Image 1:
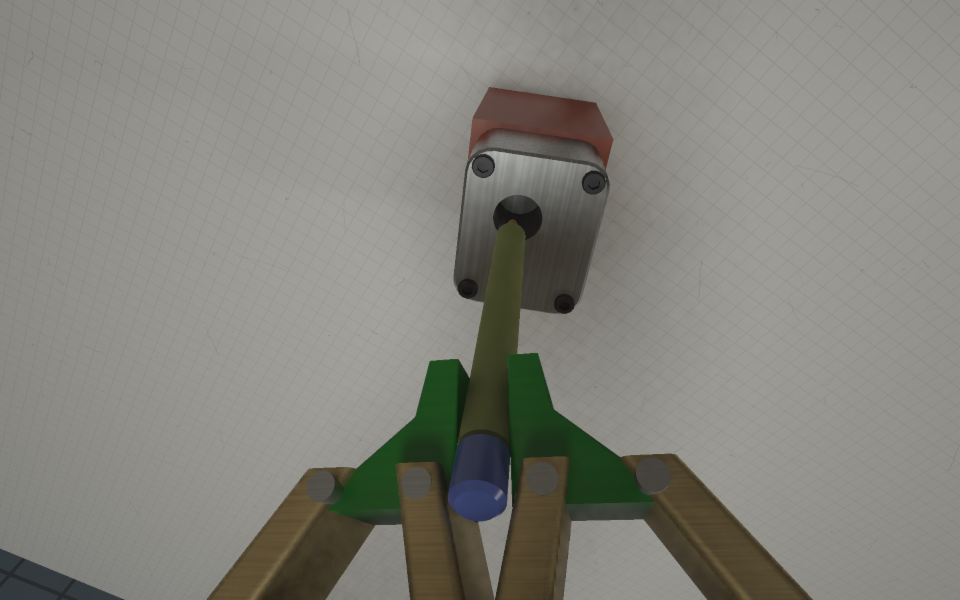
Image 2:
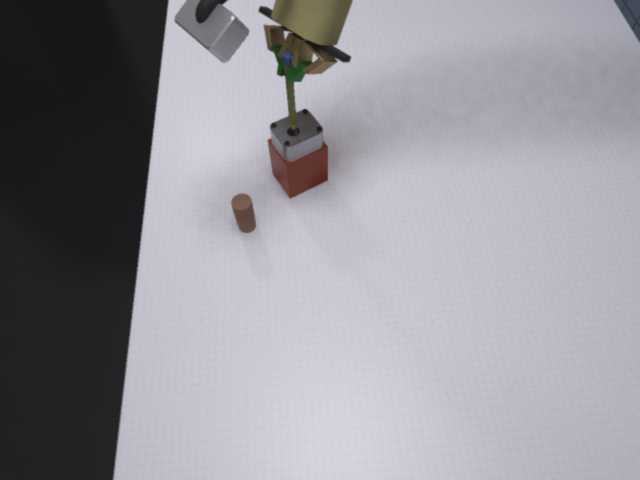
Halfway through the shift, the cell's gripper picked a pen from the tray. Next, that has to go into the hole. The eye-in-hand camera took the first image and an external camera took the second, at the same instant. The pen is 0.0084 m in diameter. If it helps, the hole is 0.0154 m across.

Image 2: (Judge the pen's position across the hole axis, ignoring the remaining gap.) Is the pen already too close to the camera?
Yes

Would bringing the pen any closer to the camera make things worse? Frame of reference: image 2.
Yes

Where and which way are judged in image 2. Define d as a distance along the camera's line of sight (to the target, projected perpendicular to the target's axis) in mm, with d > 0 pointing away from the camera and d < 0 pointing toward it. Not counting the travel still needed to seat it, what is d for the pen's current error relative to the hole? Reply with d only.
-1.3
